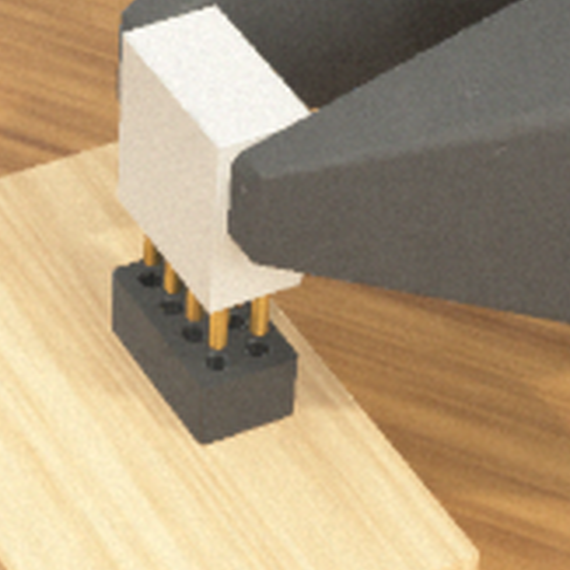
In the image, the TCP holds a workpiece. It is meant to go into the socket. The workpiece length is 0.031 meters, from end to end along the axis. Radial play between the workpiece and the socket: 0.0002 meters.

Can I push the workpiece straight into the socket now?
Yes. It's lined up and straight, so guide it straight in.
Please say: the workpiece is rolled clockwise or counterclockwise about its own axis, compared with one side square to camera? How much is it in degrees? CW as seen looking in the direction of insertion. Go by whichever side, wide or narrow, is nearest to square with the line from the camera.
counterclockwise, 30 degrees
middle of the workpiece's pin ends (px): (204, 294)
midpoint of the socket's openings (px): (204, 312)
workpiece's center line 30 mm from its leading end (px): (217, 77)
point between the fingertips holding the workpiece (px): (180, 138)
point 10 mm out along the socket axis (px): (207, 244)
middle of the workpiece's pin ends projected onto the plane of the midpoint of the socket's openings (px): (203, 312)
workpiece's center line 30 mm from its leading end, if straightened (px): (216, 77)
